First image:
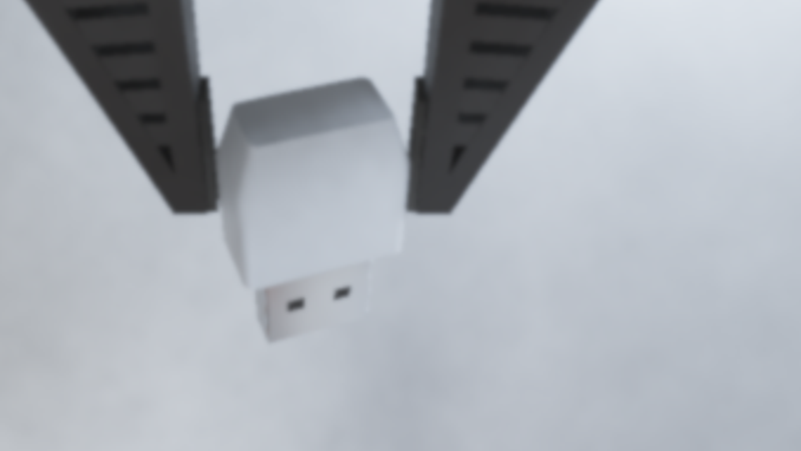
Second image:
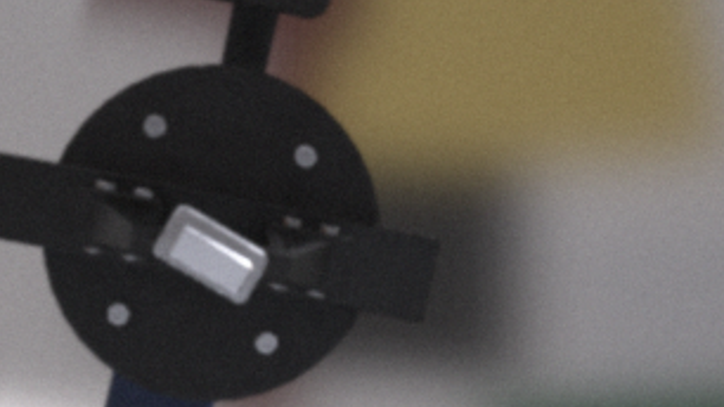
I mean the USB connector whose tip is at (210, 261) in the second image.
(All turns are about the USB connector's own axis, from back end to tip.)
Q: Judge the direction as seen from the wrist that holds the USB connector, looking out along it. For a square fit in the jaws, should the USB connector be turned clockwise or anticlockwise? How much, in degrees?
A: 19° clockwise
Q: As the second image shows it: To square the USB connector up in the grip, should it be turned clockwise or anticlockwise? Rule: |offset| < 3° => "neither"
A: anticlockwise
